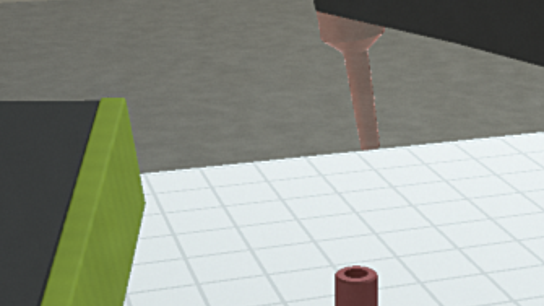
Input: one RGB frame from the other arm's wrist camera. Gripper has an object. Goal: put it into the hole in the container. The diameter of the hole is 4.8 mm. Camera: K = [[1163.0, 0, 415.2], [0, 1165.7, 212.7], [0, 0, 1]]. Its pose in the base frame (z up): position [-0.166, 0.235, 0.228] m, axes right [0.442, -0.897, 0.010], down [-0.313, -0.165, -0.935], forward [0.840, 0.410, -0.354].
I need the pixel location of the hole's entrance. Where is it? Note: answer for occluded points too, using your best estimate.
(356, 273)
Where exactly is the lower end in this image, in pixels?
(370, 147)
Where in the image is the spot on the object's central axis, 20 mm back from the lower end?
(354, 42)
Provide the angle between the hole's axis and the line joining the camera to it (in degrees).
66.3°
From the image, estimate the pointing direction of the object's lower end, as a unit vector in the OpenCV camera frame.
[0.13, 0.93, 0.34]
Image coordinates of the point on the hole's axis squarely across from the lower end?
(354, 144)
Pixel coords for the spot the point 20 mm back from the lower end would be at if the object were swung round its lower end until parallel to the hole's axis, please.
(370, 41)
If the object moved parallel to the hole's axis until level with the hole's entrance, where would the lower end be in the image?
(371, 277)
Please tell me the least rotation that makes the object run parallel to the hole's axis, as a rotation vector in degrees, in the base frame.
[8, 3, 0]
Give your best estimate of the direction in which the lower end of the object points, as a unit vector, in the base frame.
[0.06, -0.13, -0.99]
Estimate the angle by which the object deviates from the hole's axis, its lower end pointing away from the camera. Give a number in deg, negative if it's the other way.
-0.7
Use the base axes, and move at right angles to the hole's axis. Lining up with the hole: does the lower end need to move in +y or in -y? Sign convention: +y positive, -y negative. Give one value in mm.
3.5
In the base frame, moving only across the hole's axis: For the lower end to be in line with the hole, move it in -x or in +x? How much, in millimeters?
+x, 0.3 mm
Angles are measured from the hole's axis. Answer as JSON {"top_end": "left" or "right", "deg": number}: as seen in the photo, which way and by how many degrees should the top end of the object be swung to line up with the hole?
{"top_end": "right", "deg": 8.3}
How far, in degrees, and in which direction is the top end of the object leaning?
8.3° to the left
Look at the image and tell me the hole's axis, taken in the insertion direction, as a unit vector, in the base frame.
[0.00, 0.00, -1.00]
